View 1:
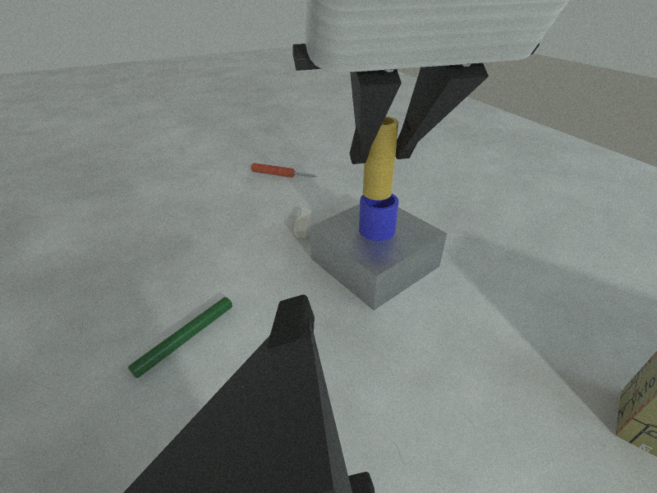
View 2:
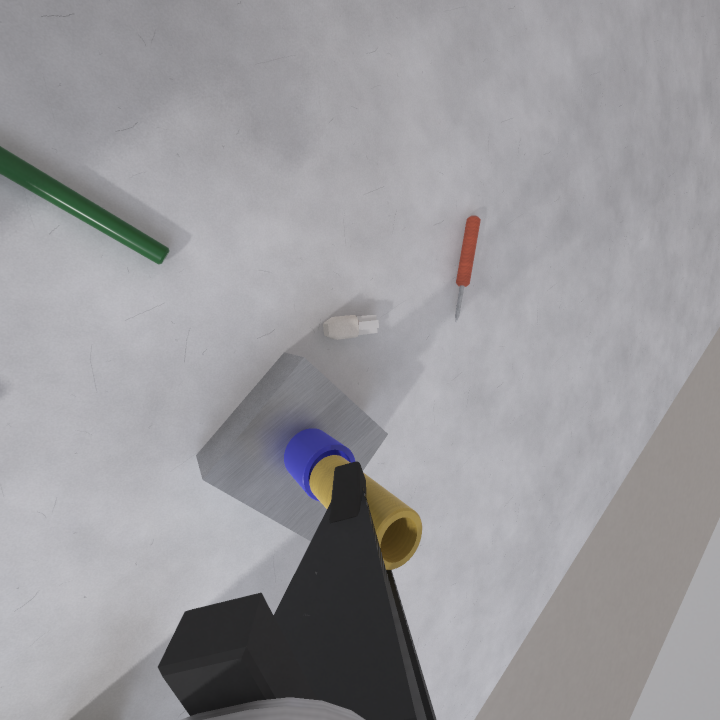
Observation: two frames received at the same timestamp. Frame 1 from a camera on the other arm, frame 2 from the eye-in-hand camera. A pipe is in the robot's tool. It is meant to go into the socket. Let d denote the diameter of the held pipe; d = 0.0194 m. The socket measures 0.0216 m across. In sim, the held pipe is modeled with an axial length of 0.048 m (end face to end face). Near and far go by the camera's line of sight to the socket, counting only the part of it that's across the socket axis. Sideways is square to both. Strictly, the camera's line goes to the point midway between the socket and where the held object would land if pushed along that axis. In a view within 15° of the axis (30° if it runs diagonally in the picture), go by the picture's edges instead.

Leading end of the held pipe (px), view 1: x=377, y=192
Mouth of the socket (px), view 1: x=379, y=199
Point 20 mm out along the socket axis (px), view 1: x=381, y=173
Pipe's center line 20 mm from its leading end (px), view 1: x=379, y=165
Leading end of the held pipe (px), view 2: x=330, y=477
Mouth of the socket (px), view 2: x=330, y=472
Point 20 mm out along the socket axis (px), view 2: x=352, y=492
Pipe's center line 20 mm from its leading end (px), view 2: x=353, y=498
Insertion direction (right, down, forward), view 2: [-0.51, -0.10, 0.85]
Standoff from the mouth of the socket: 7 mm
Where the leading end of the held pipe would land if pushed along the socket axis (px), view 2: x=323, y=470
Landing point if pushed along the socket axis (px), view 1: x=376, y=202

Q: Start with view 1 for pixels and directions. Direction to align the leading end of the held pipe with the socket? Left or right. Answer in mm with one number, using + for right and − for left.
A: +2

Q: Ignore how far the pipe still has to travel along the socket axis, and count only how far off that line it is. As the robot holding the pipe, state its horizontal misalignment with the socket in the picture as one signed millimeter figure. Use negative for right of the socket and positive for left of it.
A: +2 mm

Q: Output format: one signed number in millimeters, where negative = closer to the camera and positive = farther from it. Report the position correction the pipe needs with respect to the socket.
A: 4

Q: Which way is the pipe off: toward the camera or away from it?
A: Toward the camera, 4 mm.

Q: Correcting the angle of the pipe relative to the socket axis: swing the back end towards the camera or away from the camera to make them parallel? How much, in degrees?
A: 0°
